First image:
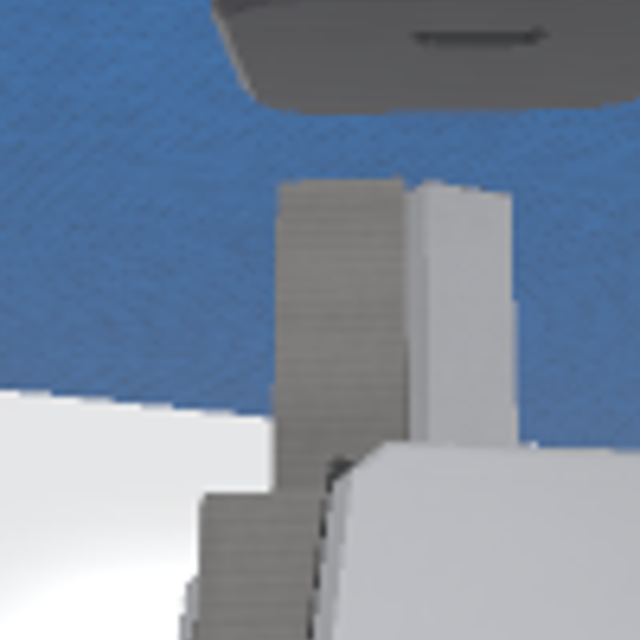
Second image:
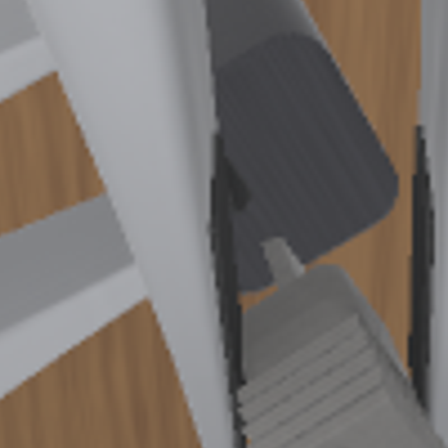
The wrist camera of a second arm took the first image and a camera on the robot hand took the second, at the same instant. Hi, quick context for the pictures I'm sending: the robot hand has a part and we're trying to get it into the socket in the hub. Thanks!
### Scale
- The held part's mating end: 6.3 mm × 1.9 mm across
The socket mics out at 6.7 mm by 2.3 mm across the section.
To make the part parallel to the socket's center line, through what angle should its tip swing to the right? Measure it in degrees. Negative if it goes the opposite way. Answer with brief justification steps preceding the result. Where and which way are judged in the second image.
Tip at [286, 259]
30 mm back along its center line: [347, 435]
If it were straight, that would be at [347, 435]
The difference has a component of 0.0 px to the right
At about 12.25 px/mm, that's 0.0 / 12.25 = 0.0 mm
Its rear end leans asin(0.0 / 30) = 0° that way
=> 0

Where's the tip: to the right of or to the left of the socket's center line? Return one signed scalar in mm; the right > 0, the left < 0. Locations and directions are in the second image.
3.0

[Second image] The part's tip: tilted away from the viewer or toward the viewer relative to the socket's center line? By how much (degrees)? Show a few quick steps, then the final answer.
If it were straight, the part would be seen about 30° from end-on
It's seen about 30° from end-on
Its rear end leans 30 - 30 = 0°
=> 0°

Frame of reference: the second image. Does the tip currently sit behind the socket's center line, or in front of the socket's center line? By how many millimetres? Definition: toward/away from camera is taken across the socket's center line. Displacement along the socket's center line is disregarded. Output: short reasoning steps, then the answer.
The second image: tip at [286, 259], socket at [230, 183]
The first image: tip at [343, 183], socket at [478, 39]
Let g be the gap along the axis, d the offset away from the second image's camera, and s the offset to the right in the second image
s ≈ 3.0 mm
In the second image it looks 8.6 mm out along the axis: 0.44 g + 0.9 d - 0.02 s = 8.6
In the first image it looks 6.8 mm out along the axis: 0.96 g - 0.07 d + 0.28 s = 6.8
Solving: g = 6.7 mm, d = 6.4 mm
=> 6.4 mm behind
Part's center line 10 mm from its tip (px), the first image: [342, 397]
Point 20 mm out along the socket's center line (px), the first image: [491, 466]
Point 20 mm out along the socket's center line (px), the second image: [260, 281]
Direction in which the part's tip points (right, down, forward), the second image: [-0.21, -0.59, 0.78]
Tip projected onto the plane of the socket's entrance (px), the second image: [275, 227]
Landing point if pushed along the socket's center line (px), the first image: [343, 50]
